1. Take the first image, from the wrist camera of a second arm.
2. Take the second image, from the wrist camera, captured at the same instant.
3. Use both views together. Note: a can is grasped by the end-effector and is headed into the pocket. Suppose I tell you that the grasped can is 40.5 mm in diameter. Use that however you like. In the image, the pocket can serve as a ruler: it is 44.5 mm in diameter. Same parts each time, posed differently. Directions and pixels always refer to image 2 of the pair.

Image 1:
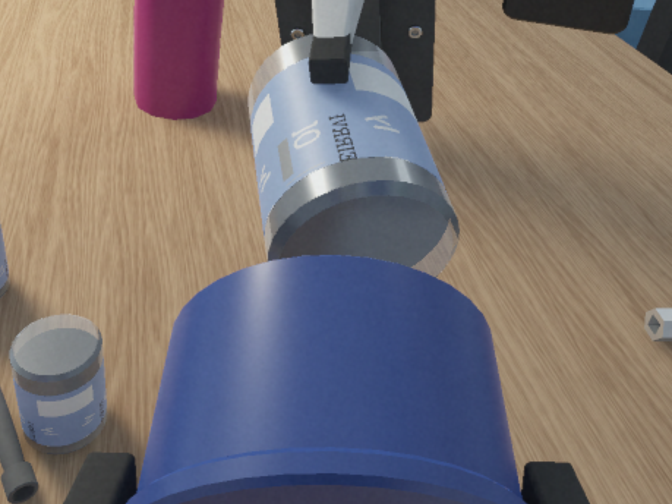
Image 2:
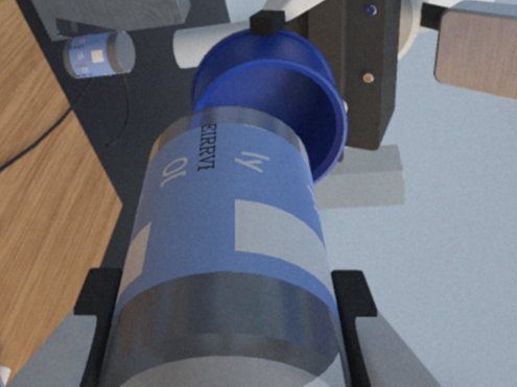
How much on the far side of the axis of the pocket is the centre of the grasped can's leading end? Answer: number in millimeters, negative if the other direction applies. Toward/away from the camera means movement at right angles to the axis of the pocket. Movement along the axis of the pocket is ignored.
-7.3

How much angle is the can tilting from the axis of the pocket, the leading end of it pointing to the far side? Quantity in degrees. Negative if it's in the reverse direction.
-10
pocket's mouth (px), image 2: (268, 133)
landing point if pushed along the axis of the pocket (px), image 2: (229, 115)

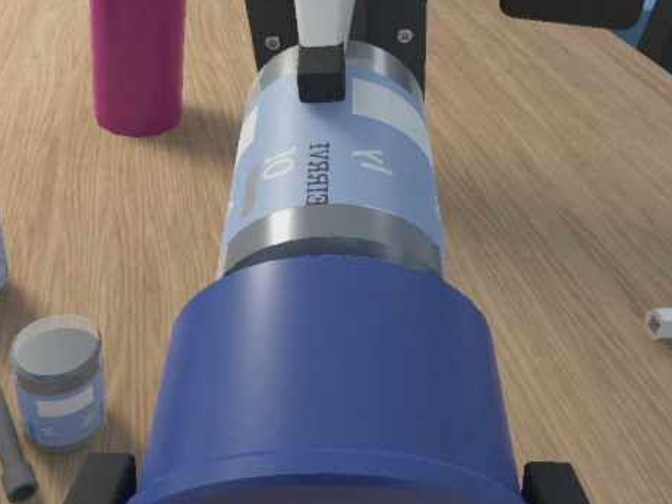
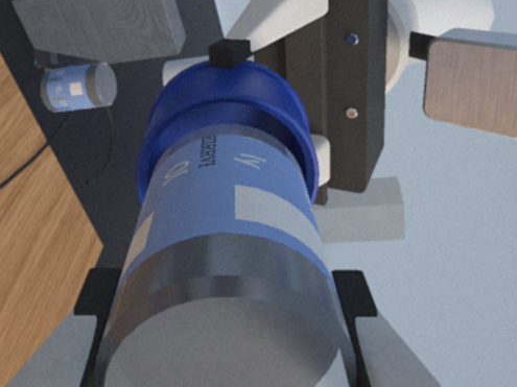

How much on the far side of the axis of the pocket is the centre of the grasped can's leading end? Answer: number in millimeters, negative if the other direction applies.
0.0

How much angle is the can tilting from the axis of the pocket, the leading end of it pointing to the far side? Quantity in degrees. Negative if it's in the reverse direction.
0
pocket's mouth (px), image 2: (227, 180)
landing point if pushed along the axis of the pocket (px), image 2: (227, 180)

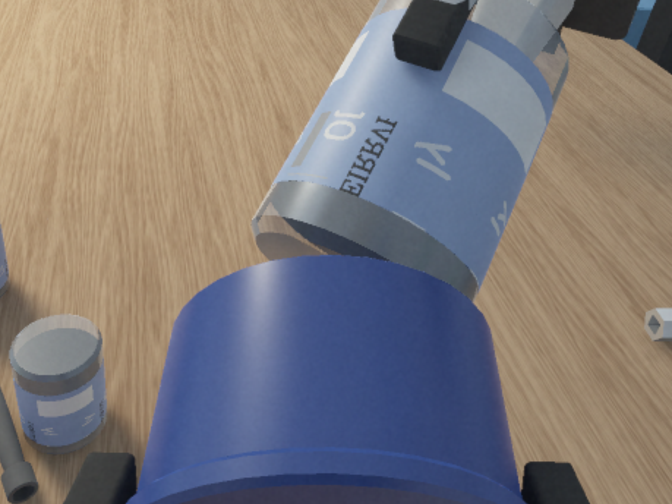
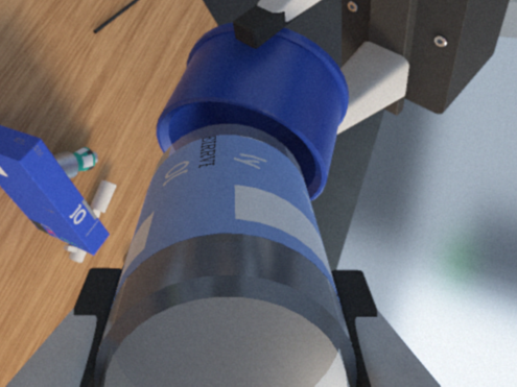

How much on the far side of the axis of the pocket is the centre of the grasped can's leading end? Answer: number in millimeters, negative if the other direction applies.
-3.0

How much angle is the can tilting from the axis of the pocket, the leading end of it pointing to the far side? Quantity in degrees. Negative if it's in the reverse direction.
+32
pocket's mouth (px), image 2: (237, 159)
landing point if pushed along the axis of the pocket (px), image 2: (241, 155)

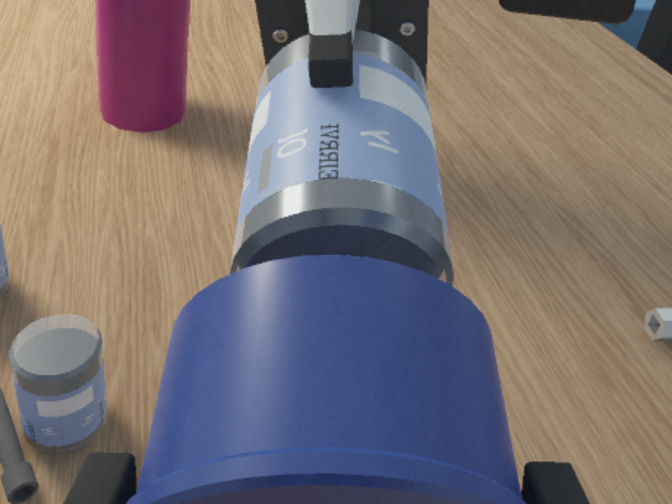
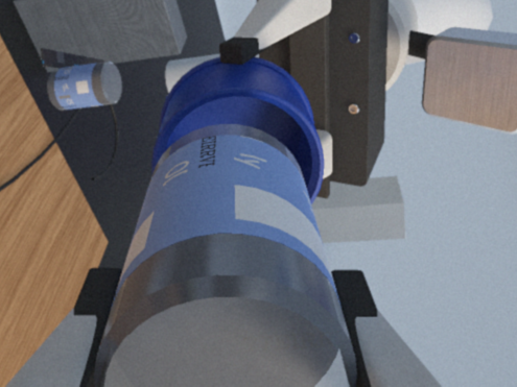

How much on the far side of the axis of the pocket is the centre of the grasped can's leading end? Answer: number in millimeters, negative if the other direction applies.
-1.5

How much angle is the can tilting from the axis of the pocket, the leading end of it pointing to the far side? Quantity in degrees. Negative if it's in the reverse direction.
0
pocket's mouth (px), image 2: (238, 169)
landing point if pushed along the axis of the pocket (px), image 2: (227, 165)

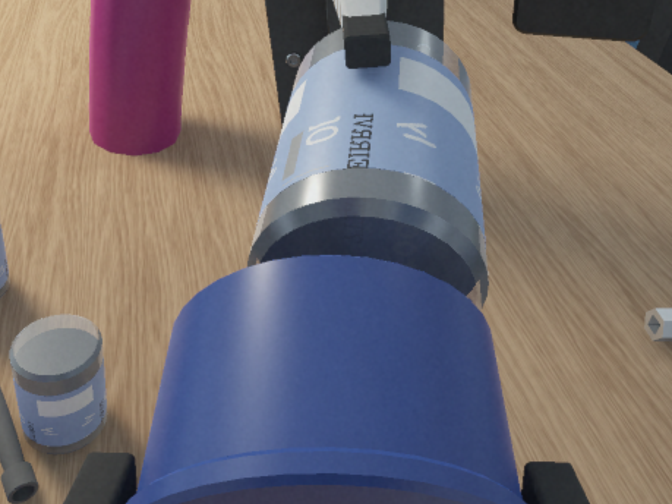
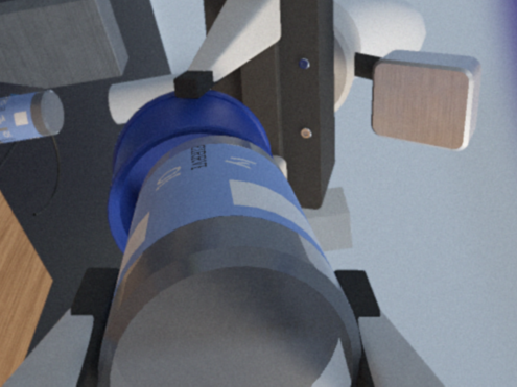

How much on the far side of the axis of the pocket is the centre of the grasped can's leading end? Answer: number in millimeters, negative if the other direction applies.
-5.2

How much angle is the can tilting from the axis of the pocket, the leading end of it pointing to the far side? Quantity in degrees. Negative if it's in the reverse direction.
+5
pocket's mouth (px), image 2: (198, 208)
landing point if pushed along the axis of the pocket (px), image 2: (212, 189)

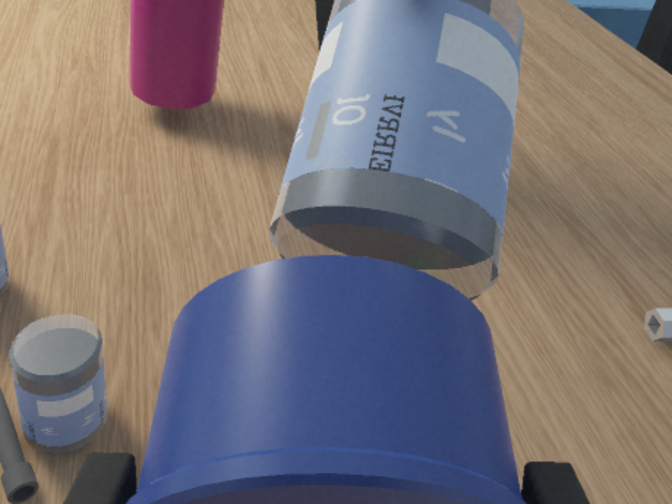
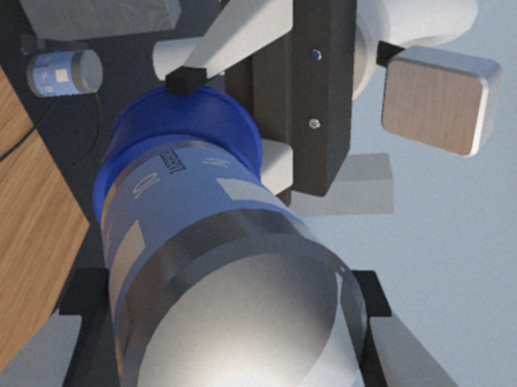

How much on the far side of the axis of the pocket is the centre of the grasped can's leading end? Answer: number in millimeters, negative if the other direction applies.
-8.4

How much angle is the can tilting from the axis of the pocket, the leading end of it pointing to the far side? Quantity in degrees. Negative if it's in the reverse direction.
+16
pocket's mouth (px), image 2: (178, 203)
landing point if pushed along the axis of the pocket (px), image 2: (185, 180)
